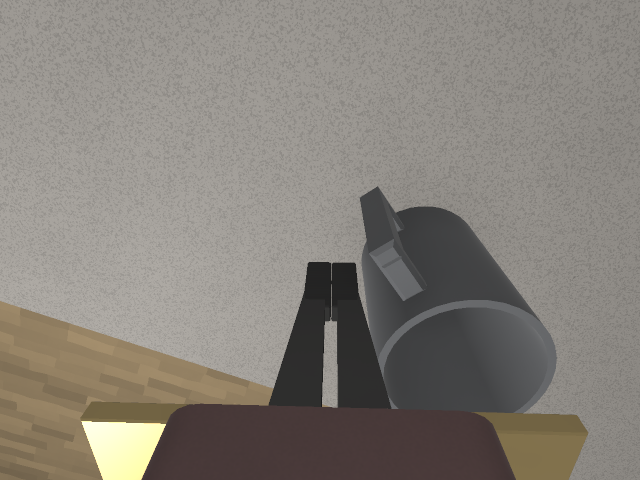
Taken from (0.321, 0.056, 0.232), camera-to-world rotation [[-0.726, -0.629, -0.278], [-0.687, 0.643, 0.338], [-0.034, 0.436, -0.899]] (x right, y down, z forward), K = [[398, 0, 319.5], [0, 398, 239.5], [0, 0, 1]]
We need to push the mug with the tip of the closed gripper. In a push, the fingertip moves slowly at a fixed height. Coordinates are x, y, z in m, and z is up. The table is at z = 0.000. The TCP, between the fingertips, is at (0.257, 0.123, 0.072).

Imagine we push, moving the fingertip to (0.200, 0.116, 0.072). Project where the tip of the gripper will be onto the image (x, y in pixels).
(424, 329)

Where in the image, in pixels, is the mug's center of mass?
(428, 290)

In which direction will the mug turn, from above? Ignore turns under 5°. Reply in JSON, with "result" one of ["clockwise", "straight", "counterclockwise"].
{"result": "counterclockwise"}

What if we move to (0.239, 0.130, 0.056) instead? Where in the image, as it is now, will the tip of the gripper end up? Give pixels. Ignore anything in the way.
(346, 283)

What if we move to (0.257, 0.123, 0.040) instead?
(332, 239)
